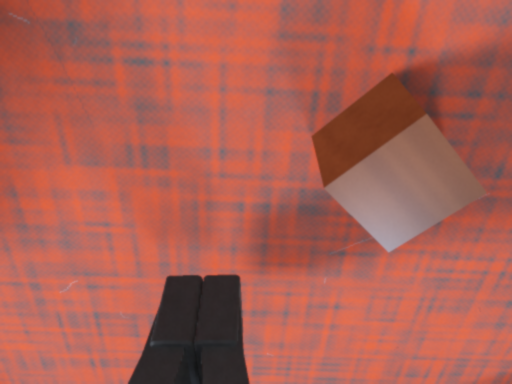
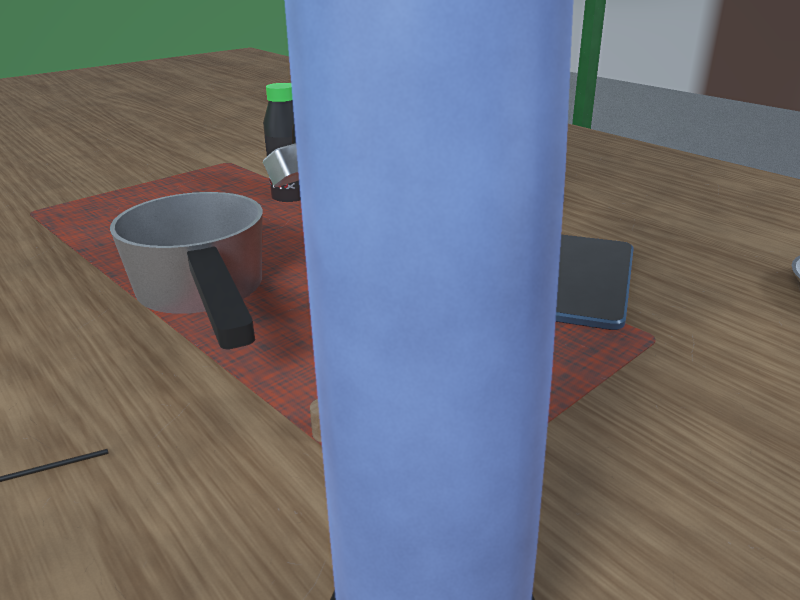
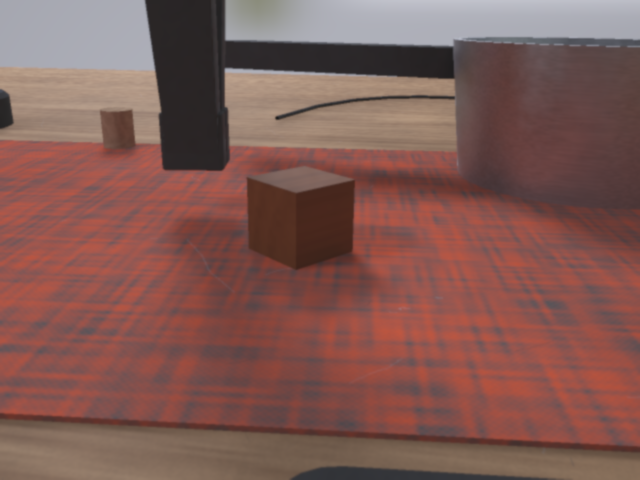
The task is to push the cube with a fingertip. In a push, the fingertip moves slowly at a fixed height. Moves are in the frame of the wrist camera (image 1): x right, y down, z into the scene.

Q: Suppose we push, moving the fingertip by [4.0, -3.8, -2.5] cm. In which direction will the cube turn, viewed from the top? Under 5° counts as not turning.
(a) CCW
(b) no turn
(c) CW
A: c

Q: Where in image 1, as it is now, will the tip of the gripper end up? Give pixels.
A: [389, 150]

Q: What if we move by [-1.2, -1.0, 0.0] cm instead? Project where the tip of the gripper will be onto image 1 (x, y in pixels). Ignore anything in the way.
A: [159, 267]
